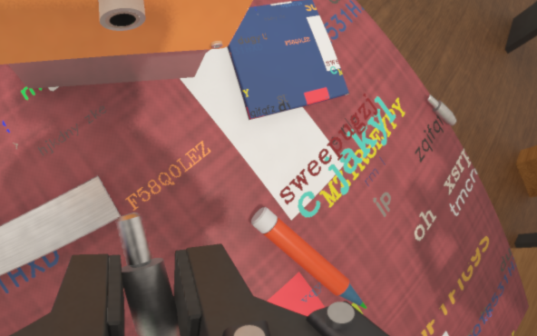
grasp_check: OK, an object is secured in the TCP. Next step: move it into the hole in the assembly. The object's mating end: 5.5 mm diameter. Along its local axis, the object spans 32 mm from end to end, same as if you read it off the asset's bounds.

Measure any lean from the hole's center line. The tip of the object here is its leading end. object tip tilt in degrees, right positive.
-11
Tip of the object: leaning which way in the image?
Left
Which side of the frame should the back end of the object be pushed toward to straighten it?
Left
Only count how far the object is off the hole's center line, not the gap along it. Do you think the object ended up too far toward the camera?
No
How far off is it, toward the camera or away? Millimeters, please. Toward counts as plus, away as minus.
-1.5 mm
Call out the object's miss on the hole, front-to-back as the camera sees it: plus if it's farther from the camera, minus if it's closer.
+1.5 mm
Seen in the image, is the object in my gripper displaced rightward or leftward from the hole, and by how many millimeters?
Leftward, 1.8 mm
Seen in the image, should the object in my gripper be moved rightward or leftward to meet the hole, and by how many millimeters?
Rightward, 1.8 mm
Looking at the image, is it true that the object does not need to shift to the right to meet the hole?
No
